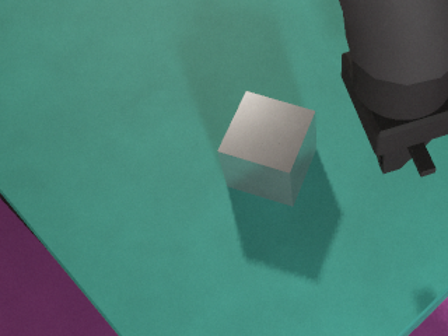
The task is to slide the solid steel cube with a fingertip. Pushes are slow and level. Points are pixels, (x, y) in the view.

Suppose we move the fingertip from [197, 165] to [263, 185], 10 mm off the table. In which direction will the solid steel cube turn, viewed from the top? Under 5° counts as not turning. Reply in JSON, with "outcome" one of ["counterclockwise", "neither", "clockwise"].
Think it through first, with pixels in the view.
In the view, it goes mostly right.
The center of mass is at [270, 149]. Projected to the push's height, it's at [271, 161].
The push's line passes below the center of mass.
Pushing right, below the center of mass, turns it counterclockwise.
Answer: {"outcome": "counterclockwise"}
